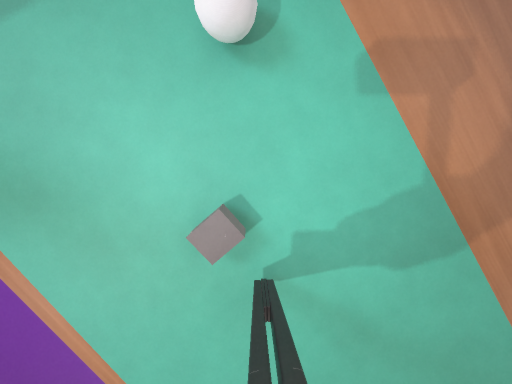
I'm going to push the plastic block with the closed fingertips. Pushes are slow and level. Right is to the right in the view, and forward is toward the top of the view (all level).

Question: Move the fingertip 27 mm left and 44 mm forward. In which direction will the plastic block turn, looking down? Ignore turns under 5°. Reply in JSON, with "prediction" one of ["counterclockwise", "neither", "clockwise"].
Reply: {"prediction": "counterclockwise"}
